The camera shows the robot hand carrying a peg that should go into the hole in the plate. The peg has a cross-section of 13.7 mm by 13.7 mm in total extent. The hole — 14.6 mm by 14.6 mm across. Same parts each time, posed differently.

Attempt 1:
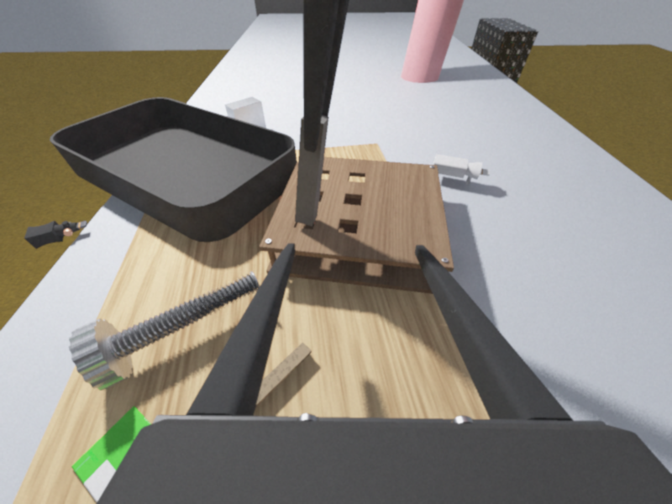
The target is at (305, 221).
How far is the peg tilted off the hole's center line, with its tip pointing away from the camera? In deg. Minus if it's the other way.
-4

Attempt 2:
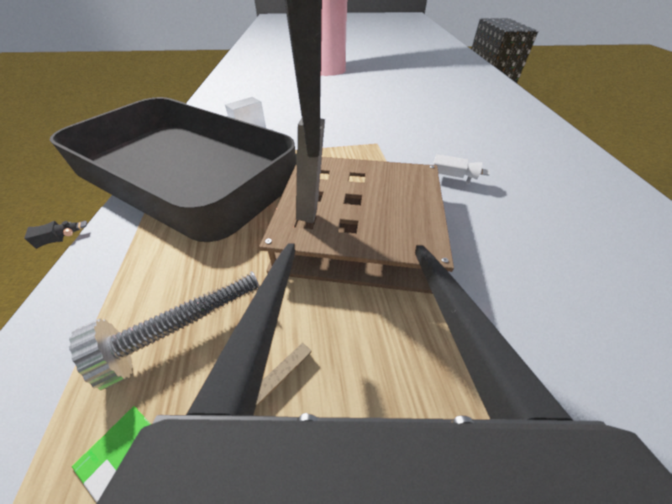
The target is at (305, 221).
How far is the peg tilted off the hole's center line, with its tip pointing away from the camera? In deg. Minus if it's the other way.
2

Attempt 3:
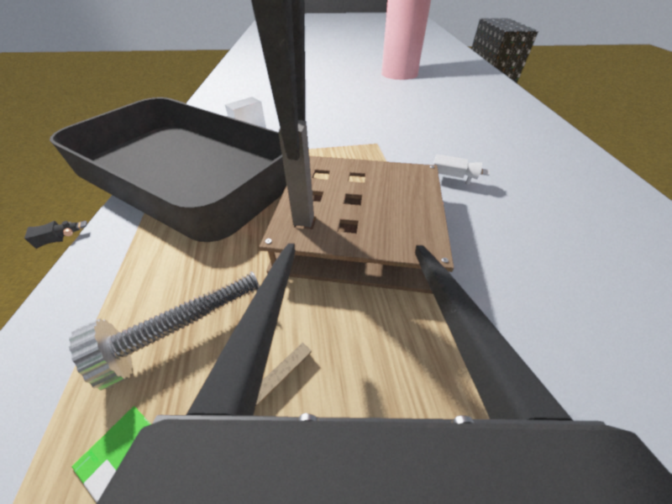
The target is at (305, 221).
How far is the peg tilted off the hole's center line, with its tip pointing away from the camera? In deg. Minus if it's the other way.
0

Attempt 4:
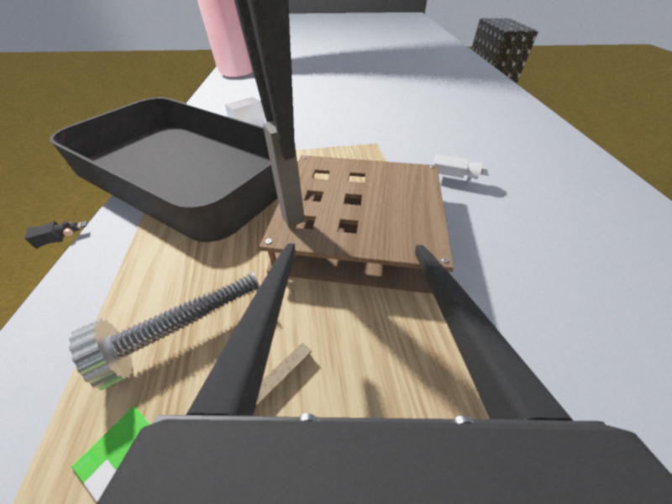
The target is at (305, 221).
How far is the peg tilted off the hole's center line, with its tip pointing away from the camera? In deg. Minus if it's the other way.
2

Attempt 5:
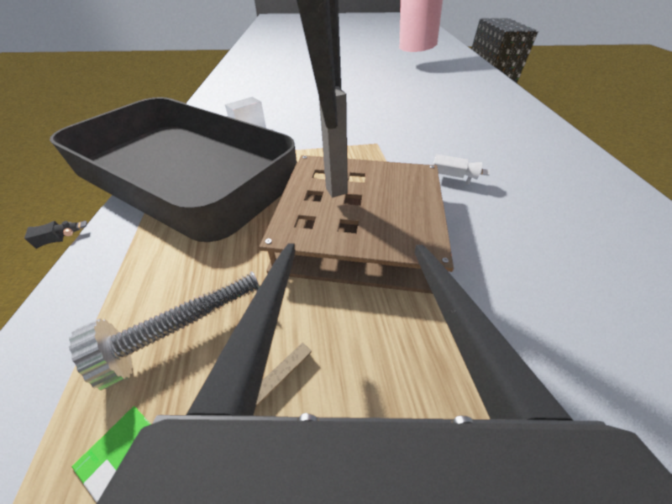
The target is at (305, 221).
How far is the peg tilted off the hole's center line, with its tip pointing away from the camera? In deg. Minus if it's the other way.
1
